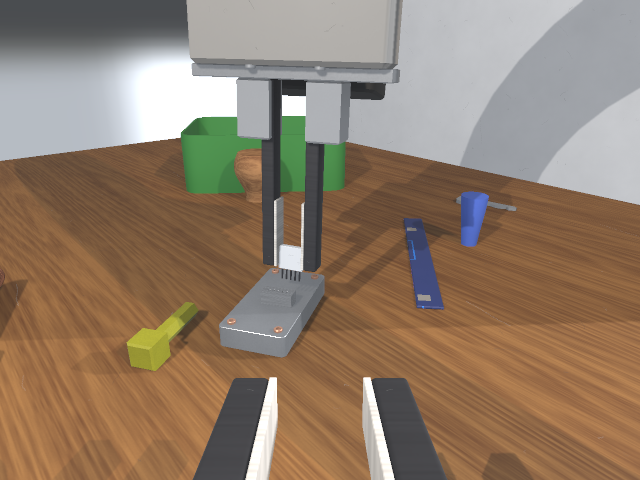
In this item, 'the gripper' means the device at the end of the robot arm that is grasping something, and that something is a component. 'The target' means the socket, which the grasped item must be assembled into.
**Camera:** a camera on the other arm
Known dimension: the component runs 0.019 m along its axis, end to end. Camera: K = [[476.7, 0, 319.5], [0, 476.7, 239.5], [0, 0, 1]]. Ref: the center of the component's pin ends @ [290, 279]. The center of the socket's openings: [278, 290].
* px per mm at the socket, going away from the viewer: 0.9
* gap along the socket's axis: 6 mm
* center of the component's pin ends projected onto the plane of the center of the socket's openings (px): [290, 290]
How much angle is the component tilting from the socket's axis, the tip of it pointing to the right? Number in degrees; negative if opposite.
-4
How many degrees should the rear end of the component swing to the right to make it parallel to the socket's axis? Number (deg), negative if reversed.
-4
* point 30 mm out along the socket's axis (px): [276, 241]
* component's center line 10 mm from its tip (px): [291, 262]
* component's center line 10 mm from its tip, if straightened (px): [290, 263]
